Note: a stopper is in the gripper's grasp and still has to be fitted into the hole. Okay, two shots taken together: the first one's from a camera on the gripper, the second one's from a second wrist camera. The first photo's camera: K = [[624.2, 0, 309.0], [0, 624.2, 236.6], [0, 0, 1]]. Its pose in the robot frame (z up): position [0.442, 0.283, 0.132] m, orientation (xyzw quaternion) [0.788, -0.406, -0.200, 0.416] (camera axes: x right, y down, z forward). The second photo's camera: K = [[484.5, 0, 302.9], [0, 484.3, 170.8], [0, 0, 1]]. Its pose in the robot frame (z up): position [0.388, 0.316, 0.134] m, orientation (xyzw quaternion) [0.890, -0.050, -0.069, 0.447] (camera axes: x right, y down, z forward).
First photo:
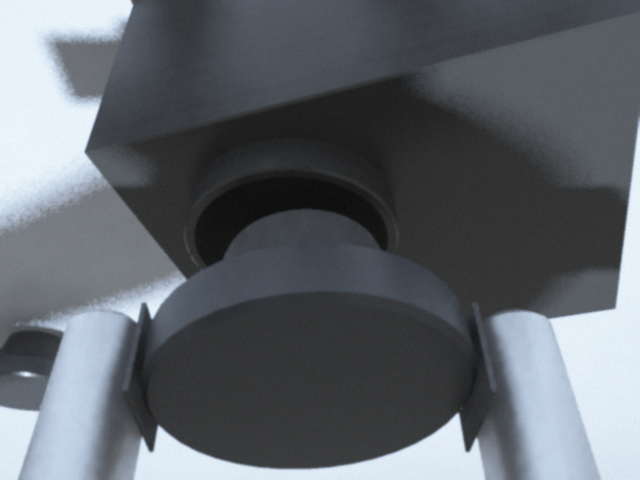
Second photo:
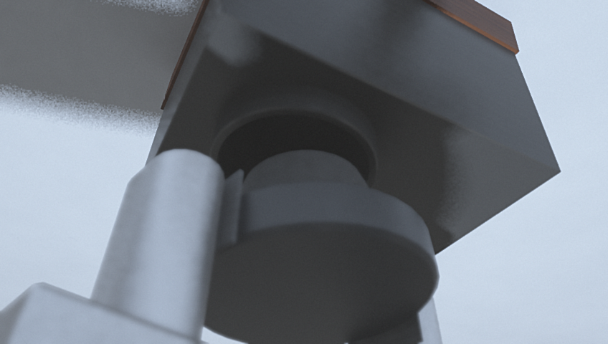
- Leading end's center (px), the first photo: [302, 265]
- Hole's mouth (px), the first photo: [291, 244]
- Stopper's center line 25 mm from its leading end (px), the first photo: [311, 399]
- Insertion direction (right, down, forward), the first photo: [0.00, -0.78, 0.63]
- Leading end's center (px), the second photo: [302, 191]
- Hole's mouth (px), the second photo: [293, 170]
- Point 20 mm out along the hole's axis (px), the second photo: [287, 248]
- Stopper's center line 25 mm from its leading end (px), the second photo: [310, 298]
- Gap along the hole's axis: 5 mm
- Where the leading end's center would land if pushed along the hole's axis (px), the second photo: [304, 172]
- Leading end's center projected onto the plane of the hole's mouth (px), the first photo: [302, 239]

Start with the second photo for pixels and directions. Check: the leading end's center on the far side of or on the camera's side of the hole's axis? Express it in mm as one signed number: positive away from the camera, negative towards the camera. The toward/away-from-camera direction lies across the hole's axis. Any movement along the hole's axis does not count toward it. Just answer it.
0

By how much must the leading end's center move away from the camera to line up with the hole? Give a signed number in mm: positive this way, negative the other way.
0

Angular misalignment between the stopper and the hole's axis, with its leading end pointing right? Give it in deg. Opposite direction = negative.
-5

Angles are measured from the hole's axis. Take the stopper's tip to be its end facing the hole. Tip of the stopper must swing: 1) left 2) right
2

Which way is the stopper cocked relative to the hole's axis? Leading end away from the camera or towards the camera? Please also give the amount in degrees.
Away, 1°

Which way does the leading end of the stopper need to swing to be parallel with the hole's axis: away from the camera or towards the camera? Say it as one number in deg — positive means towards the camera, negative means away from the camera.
+1

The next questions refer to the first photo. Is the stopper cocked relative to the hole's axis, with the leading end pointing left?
Yes

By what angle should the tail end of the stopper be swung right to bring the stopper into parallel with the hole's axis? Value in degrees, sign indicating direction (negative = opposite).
-3
